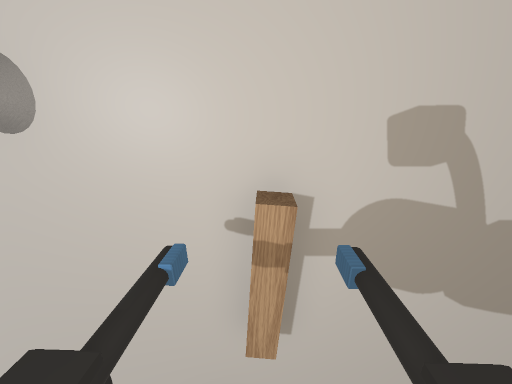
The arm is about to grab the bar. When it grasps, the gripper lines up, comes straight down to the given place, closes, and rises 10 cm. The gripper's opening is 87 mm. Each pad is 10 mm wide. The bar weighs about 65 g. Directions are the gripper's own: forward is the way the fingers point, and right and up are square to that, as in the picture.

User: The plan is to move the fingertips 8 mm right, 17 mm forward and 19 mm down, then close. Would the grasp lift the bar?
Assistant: No.

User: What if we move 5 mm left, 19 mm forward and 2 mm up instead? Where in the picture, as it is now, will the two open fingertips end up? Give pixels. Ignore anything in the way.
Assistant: [190, 233] and [319, 234]

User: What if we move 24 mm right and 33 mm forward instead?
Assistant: [235, 225] and [353, 226]

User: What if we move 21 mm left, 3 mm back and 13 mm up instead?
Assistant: [146, 236] and [302, 237]

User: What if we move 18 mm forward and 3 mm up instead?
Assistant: [196, 233] and [327, 233]

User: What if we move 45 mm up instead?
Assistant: [175, 180] and [346, 178]

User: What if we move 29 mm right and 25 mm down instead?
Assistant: [238, 287] and [379, 289]

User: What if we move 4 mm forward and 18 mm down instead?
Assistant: [193, 272] and [330, 274]

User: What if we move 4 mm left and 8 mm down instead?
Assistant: [181, 264] and [326, 266]
